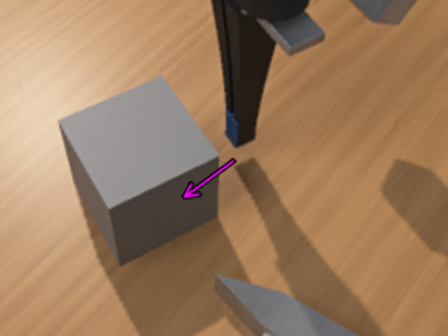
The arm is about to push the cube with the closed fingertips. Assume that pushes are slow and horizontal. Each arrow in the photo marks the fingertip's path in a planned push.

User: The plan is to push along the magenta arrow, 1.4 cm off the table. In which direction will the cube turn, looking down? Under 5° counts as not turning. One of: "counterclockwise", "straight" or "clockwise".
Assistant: clockwise
